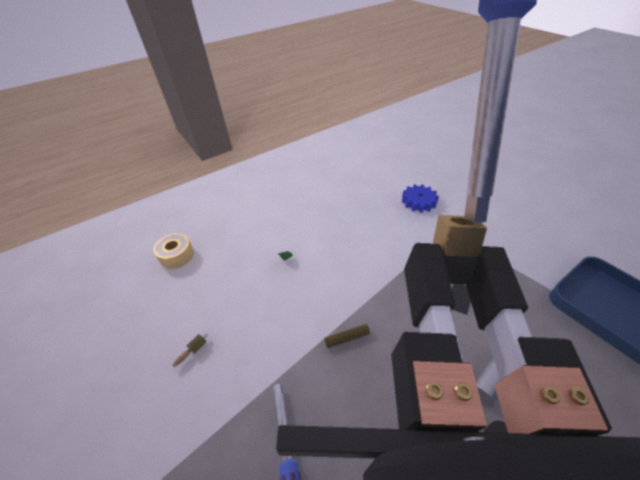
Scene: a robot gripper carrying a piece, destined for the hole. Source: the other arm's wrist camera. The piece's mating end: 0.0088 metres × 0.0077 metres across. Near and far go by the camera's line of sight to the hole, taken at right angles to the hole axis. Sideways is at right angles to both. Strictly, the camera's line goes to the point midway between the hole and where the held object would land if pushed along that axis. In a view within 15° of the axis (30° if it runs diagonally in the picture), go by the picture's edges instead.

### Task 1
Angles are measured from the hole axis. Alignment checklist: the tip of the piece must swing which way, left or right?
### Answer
left

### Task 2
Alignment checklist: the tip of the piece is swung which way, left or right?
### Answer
right

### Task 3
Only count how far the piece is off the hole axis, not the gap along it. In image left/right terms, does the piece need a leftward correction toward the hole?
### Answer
Yes

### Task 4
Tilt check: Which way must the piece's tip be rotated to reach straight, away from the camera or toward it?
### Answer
The tip must be rotated 3° toward the camera.

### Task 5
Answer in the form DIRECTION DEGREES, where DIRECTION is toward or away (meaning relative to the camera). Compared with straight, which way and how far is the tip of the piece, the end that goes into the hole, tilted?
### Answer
away 3
